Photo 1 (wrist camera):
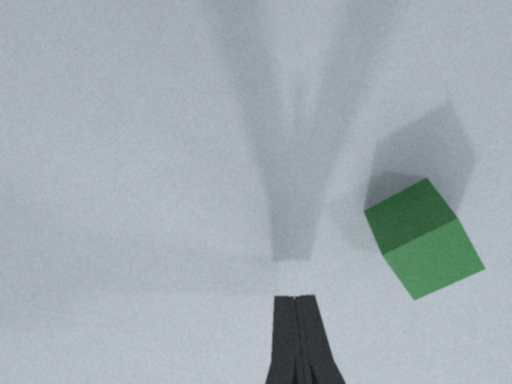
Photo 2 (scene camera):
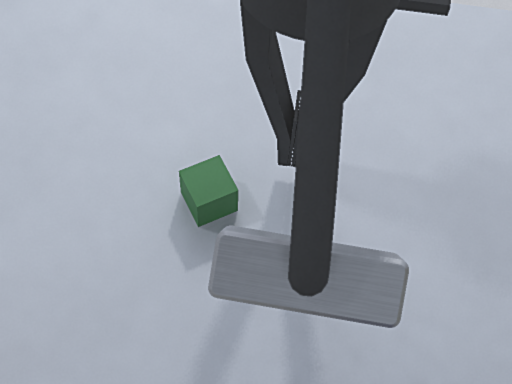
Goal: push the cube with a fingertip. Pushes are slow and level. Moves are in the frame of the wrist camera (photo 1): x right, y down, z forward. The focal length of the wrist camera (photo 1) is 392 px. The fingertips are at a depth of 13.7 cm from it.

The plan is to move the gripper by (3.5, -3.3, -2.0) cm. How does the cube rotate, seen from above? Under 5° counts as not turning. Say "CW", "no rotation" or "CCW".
CW

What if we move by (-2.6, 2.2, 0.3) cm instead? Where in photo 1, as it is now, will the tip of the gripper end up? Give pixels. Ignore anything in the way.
(219, 373)
